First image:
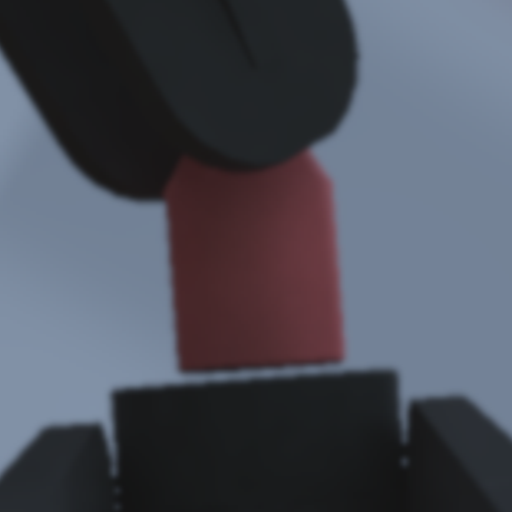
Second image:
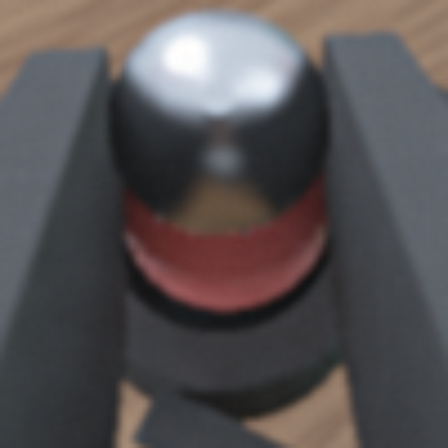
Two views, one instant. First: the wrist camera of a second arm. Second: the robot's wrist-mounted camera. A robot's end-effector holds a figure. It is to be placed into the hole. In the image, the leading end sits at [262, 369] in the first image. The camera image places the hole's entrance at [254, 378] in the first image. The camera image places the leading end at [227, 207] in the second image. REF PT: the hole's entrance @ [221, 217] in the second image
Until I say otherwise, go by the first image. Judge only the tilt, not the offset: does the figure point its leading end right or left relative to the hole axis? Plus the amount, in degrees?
0°
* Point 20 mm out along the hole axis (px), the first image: [238, 163]
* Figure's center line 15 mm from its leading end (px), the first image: [250, 208]
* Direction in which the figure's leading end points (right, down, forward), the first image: [0.07, 1.00, 0.00]
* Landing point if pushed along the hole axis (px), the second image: [227, 209]
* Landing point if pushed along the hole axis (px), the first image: [262, 377]
